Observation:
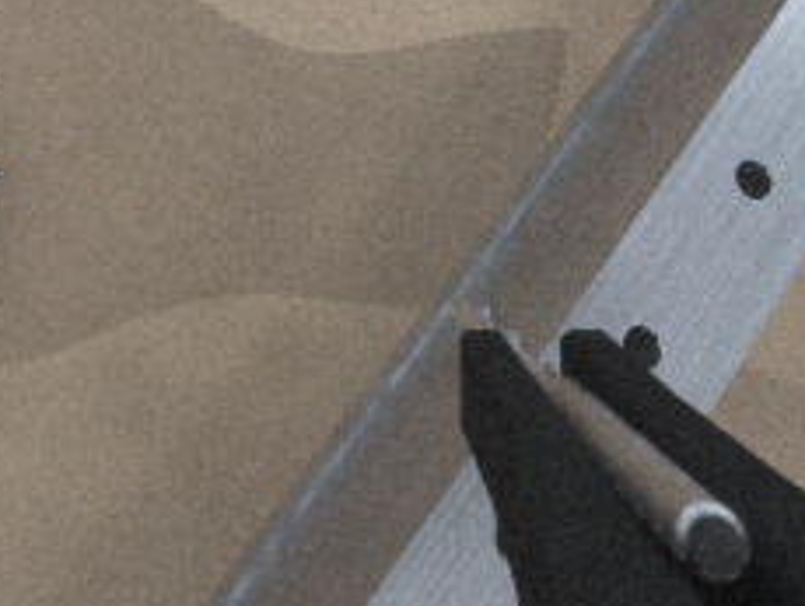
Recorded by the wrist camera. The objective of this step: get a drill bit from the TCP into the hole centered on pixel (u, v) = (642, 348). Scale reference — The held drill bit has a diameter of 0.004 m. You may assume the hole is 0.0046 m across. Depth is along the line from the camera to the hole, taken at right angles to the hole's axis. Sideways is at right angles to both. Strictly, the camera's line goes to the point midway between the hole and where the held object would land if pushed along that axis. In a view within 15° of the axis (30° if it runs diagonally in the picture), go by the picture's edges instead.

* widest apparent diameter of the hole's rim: 46 px
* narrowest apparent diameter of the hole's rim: 36 px
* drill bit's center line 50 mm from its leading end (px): (676, 506)
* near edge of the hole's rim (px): (624, 340)
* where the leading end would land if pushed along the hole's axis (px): (462, 309)
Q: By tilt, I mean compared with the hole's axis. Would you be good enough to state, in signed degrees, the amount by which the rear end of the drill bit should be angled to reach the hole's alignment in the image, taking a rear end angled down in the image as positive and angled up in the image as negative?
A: -5°
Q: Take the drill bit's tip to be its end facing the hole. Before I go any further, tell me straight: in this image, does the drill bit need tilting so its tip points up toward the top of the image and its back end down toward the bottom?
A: No
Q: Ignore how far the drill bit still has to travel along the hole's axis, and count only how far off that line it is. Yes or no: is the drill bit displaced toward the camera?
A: Yes
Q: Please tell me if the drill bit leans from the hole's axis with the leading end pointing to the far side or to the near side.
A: far side
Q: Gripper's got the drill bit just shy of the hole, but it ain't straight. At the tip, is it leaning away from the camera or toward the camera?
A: Away
